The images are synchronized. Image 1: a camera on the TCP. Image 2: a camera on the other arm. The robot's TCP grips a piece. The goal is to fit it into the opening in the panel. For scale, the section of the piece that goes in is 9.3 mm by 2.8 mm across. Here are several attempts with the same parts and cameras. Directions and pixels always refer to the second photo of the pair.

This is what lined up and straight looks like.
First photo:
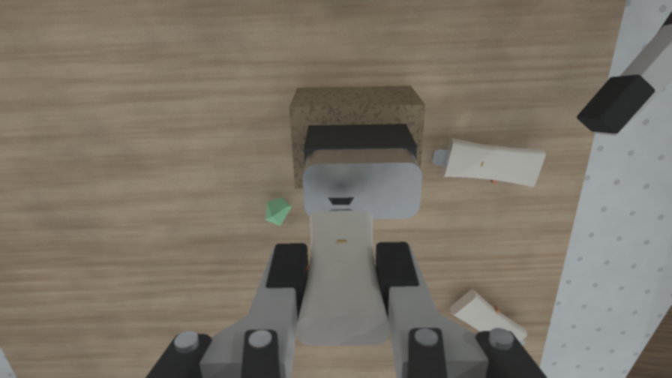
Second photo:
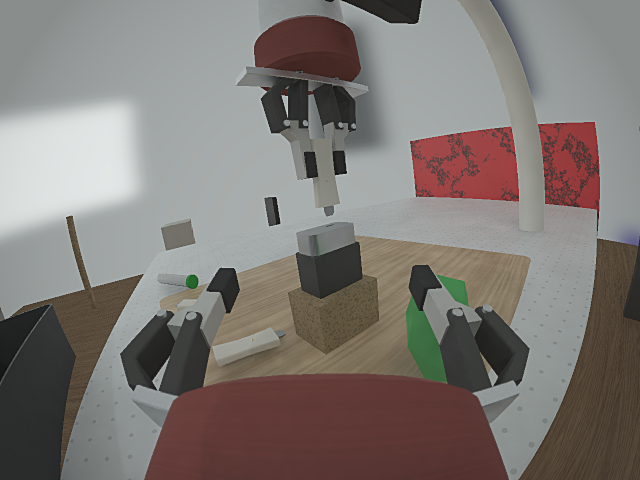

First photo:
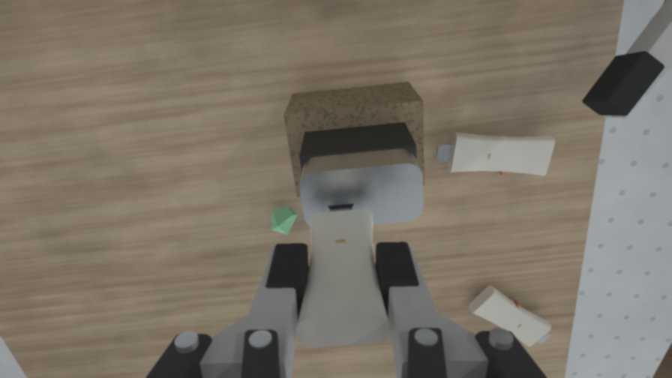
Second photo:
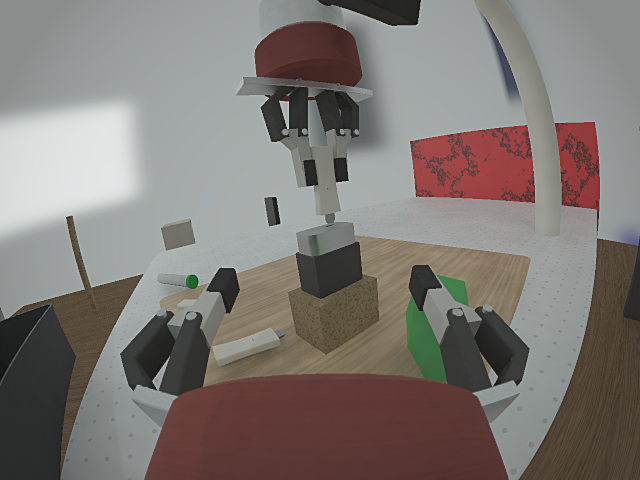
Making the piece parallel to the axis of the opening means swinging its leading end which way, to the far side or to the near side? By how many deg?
0.0°
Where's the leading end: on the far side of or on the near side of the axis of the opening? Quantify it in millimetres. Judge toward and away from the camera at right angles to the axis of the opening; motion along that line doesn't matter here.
0.0 mm
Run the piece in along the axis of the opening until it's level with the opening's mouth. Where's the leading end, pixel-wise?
[330, 225]
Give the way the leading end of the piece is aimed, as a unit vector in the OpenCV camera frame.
[0.13, 0.96, 0.23]

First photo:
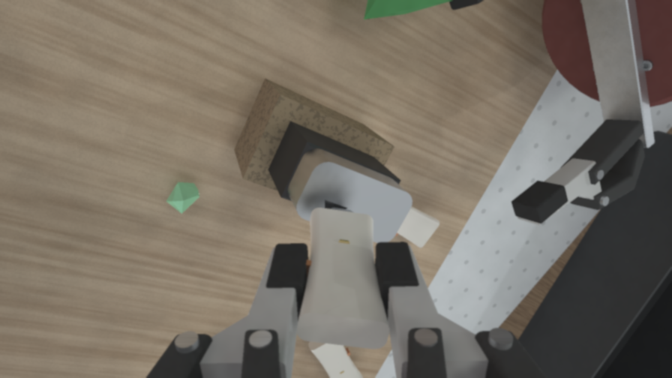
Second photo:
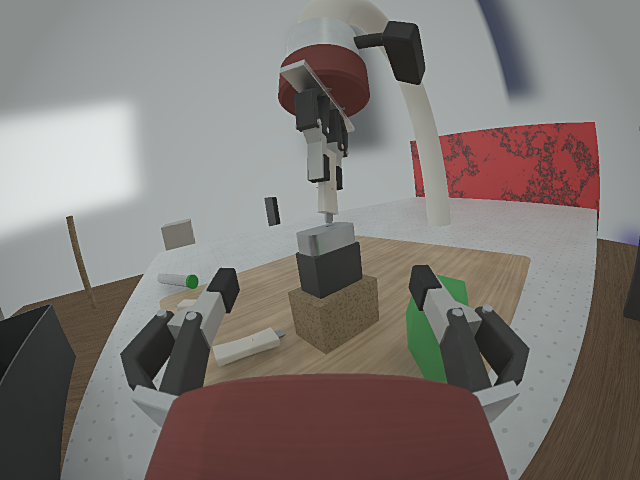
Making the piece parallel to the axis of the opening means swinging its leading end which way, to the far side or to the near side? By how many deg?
far side, 16.7°
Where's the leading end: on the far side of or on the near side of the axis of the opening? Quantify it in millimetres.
near side, 1.5 mm
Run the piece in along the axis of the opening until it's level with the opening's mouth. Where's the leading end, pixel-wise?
[328, 226]
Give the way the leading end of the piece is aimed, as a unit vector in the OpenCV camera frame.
[0.02, 1.00, -0.06]

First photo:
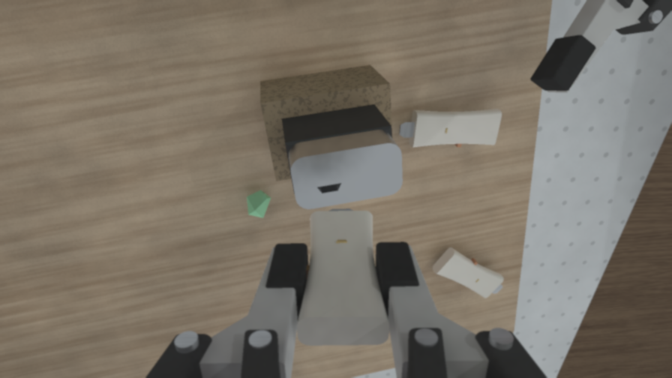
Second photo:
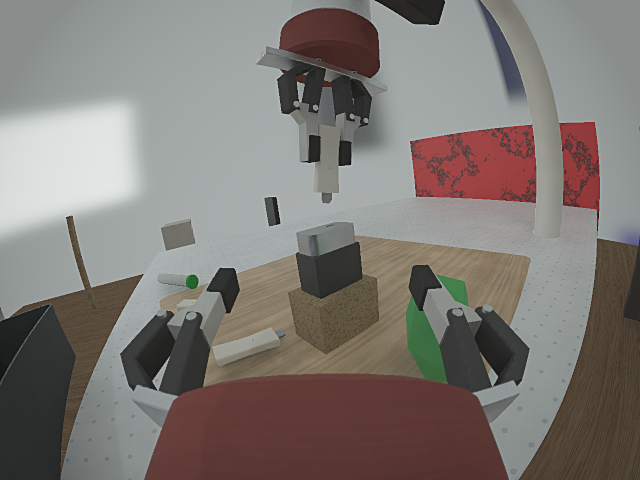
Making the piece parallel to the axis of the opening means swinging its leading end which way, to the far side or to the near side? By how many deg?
far side, 2.4°
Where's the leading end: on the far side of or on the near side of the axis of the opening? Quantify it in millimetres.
near side, 1.0 mm
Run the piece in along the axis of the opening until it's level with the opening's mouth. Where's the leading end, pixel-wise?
[328, 225]
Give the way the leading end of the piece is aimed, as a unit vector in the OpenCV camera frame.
[-0.03, 0.98, 0.19]
